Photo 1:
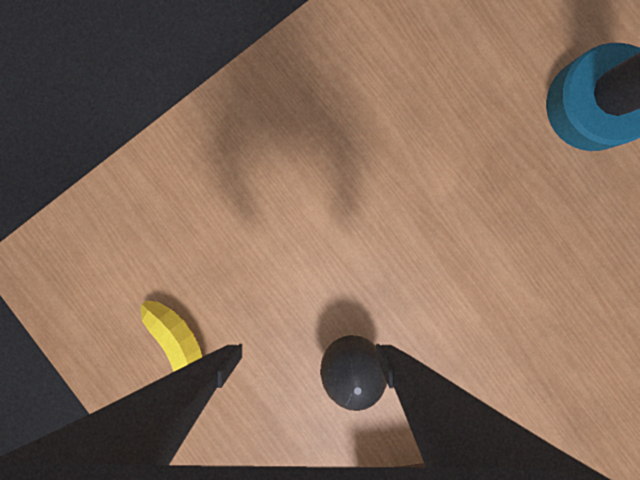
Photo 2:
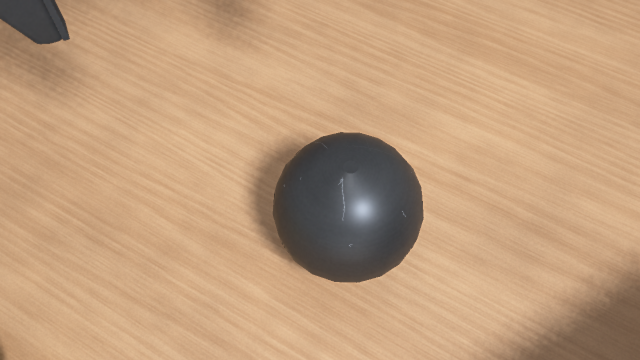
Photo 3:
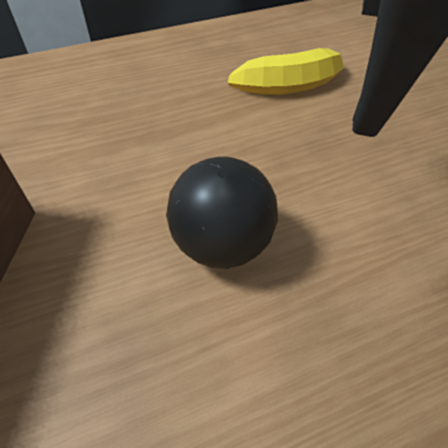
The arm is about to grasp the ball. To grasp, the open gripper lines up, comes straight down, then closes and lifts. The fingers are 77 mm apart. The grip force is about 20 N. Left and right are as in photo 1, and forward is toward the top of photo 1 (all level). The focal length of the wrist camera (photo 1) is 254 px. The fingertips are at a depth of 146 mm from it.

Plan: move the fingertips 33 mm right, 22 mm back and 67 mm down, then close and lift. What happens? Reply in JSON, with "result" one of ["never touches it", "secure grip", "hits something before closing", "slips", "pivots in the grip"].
{"result": "slips"}

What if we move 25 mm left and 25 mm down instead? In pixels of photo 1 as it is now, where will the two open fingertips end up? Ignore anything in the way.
(218, 333) and (331, 333)

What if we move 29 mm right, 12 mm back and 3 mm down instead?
(292, 369) and (424, 369)
